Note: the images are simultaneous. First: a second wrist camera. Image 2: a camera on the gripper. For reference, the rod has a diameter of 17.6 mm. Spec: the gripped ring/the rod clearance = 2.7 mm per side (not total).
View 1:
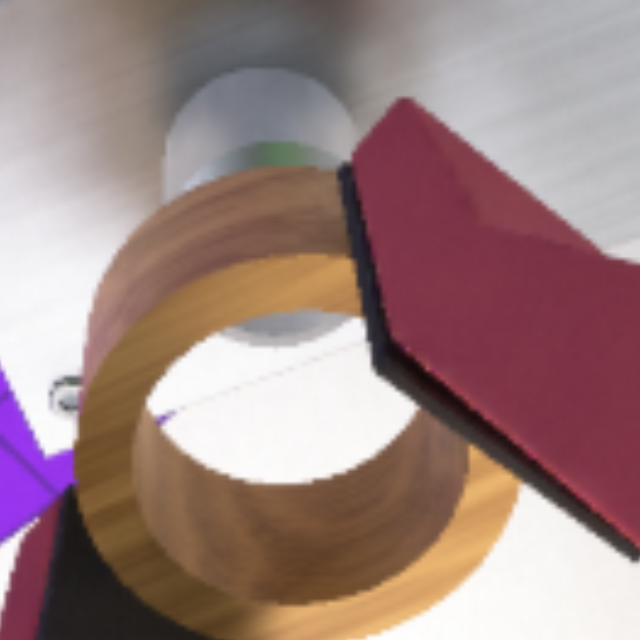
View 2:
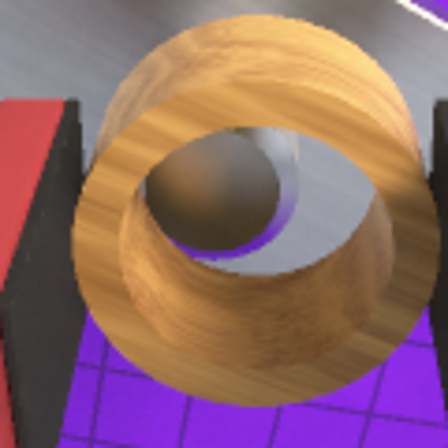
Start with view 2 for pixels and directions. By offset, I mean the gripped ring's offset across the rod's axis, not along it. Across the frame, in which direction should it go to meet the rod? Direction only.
left

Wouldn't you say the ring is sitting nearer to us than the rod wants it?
Yes

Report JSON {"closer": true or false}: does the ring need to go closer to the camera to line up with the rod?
{"closer": false}

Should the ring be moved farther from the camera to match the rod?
Yes
